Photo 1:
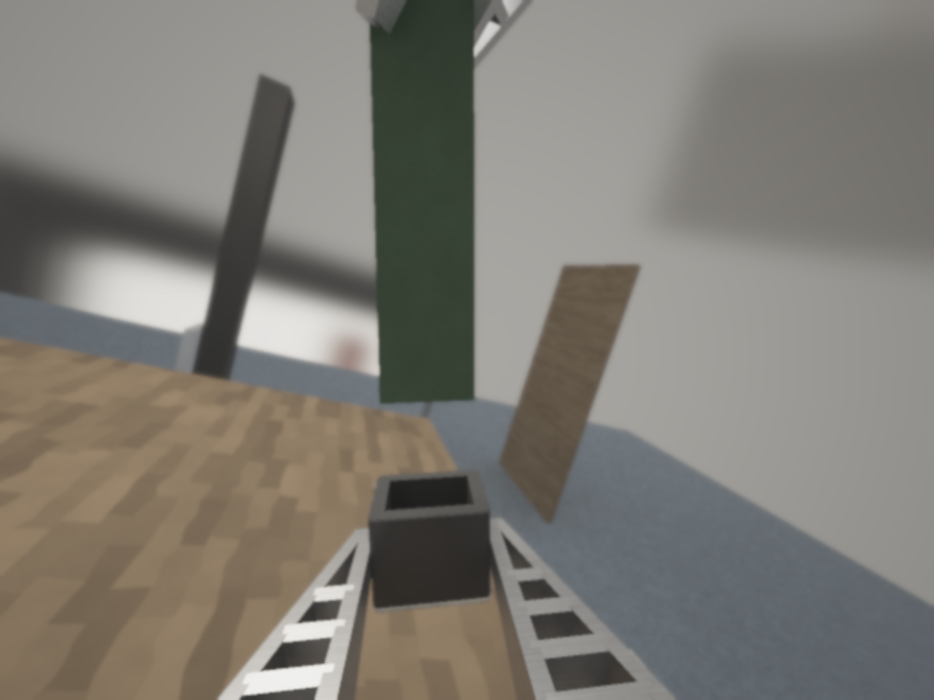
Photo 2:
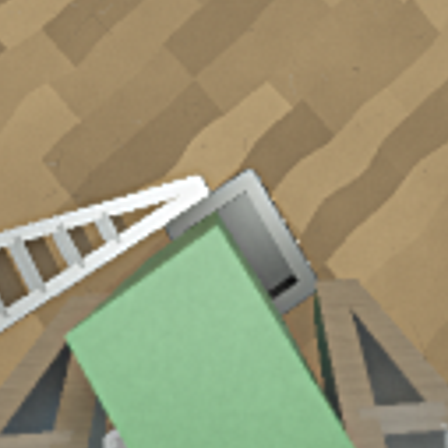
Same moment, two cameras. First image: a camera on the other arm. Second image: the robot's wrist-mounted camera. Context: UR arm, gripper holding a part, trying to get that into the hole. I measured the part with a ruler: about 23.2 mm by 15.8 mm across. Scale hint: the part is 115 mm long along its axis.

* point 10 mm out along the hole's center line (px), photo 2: (240, 259)

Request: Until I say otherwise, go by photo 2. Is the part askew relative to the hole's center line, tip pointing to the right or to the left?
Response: left

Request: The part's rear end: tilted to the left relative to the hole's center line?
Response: no

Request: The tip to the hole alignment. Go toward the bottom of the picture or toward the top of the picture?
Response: up
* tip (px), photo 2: (214, 283)
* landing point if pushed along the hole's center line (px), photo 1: (430, 501)
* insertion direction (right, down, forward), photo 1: [0.01, 0.99, 0.16]
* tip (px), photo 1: (426, 395)
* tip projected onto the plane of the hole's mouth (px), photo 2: (221, 269)
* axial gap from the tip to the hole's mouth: 30 mm

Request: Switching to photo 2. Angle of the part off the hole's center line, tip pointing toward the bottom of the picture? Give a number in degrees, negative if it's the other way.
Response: +1.1

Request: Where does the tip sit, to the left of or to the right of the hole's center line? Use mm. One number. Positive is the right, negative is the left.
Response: -5

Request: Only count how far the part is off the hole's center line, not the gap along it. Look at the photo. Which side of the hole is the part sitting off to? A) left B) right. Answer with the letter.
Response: A

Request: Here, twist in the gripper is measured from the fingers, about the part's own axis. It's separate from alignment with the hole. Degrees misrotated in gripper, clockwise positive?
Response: -31.9°

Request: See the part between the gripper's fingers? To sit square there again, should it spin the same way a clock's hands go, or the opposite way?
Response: It should spin the same way as a clock's hands, by 31.9°.
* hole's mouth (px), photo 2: (241, 255)
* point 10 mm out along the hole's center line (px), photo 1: (428, 459)
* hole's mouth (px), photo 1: (429, 491)

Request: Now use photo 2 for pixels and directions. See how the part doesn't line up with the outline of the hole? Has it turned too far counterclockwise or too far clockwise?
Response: counterclockwise

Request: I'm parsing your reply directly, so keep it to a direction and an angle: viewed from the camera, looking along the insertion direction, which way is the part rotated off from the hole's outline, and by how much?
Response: counterclockwise 2.2°
